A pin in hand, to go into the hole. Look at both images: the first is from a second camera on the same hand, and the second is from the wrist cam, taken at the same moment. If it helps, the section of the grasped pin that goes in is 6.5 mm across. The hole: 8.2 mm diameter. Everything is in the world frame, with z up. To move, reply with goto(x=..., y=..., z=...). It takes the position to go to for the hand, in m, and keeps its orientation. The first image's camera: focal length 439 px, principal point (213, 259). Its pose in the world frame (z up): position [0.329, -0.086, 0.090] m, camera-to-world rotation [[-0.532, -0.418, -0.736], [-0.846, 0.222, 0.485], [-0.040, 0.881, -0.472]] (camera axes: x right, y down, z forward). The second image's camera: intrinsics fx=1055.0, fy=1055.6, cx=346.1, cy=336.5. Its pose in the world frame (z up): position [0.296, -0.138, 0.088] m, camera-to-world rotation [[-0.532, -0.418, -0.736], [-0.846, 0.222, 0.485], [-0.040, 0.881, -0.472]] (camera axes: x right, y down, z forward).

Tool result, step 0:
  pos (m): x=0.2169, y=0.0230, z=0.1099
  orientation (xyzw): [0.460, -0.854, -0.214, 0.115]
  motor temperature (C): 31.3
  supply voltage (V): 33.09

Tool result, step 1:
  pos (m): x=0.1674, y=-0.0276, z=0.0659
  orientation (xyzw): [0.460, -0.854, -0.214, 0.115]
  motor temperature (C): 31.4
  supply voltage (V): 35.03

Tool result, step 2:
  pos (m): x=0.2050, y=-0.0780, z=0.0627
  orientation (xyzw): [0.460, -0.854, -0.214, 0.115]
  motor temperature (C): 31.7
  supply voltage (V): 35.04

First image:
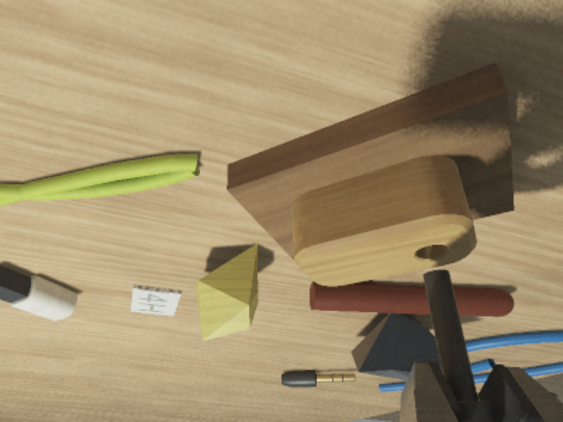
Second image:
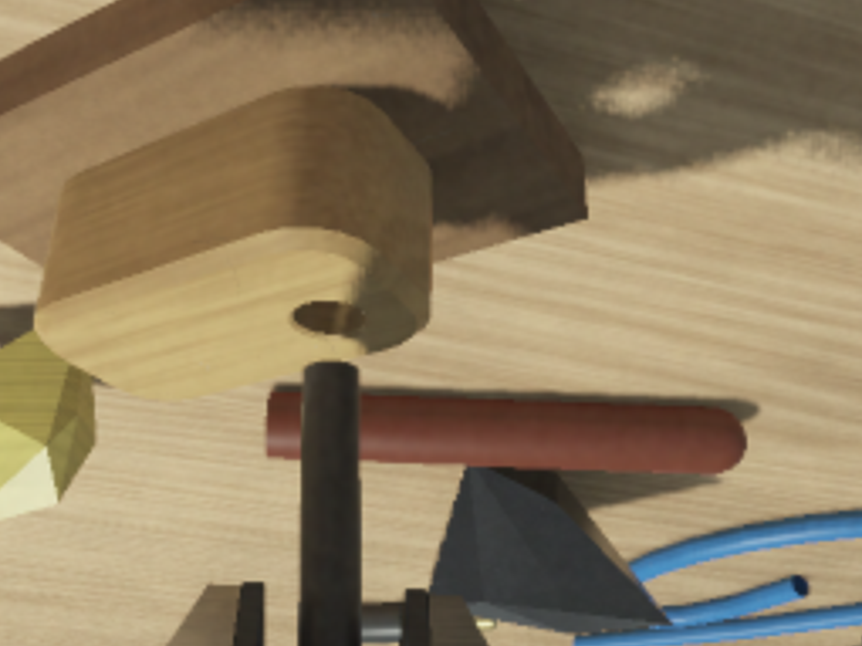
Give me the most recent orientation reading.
[0.460, -0.854, -0.214, 0.115]
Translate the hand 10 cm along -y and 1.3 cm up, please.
goto(x=0.2050, y=-0.1780, z=0.0757)
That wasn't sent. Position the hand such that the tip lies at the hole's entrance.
goto(x=0.2063, y=-0.0782, z=0.0570)
